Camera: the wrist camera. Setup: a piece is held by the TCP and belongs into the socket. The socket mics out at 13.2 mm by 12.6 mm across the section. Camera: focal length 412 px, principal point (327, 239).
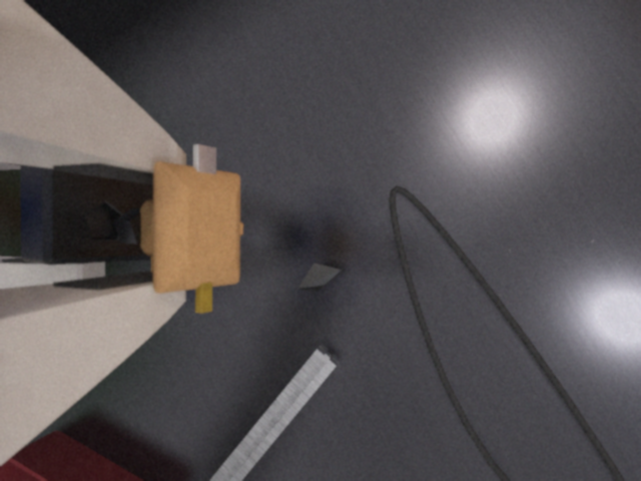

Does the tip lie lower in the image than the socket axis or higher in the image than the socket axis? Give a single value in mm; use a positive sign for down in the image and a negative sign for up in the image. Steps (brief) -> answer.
Tip at (130, 227), socket at (105, 222)
Gap along the axis ≈ 14.5 mm
Pushed straight in, it lands at (108, 227)
Its miss has a component of 4.1 px down in the image
Scale that way ≈ 2.96 px/mm
Offset = 4.1 / 2.96 = 1.4 mm
Final answer: 1.4
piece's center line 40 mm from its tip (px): (212, 228)
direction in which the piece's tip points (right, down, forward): [-0.81, -0.02, 0.58]
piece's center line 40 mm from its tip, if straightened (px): (212, 228)
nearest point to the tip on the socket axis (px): (128, 222)
